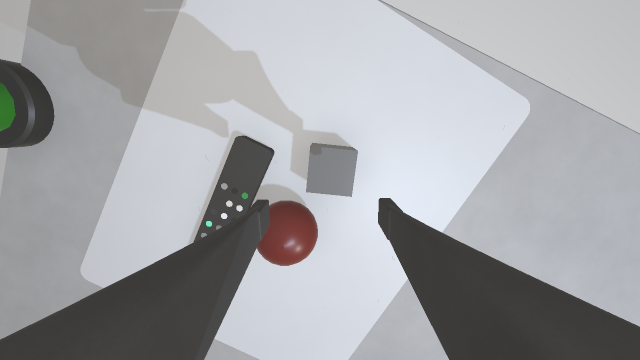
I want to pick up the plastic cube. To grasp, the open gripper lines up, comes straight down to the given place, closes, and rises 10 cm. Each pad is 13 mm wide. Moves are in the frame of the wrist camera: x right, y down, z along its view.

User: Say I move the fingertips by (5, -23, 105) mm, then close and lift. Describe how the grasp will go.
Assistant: It's held firmly, and lifts cleanly.

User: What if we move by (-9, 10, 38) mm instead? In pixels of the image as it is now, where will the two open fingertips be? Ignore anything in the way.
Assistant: (268, 217) and (353, 217)

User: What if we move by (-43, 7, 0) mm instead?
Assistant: (196, 223) and (304, 222)
